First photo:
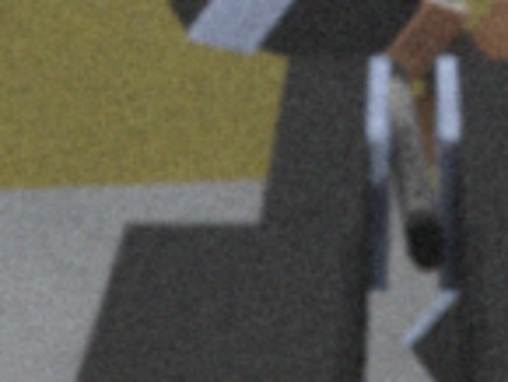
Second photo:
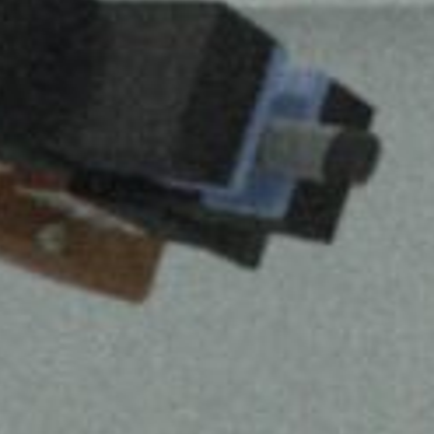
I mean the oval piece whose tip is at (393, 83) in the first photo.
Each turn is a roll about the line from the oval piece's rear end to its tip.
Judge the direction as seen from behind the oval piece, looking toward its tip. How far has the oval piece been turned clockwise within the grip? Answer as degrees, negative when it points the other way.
-8
